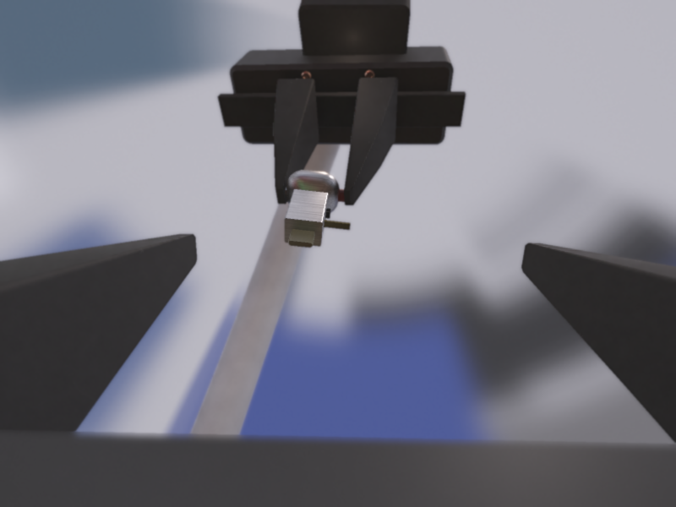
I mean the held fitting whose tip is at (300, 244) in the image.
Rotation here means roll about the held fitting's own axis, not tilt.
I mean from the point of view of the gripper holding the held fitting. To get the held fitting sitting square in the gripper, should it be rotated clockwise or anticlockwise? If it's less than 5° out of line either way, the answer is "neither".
Clockwise
